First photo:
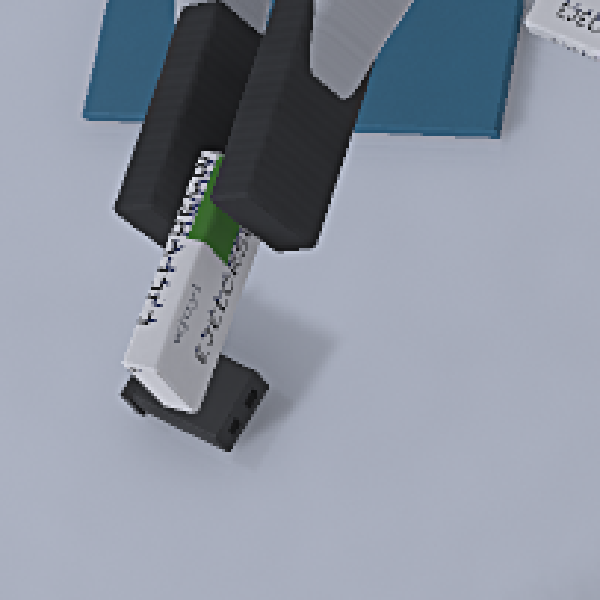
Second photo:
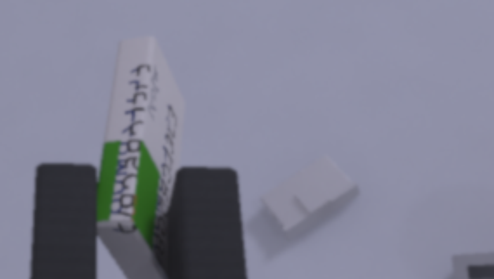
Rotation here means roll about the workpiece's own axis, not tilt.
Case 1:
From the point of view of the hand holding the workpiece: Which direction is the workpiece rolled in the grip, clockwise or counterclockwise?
counterclockwise
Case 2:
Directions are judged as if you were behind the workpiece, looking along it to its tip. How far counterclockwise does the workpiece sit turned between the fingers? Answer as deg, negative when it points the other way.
22.7
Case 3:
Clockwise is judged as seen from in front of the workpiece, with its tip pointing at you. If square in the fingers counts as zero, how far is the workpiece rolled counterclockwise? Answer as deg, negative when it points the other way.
-22.7
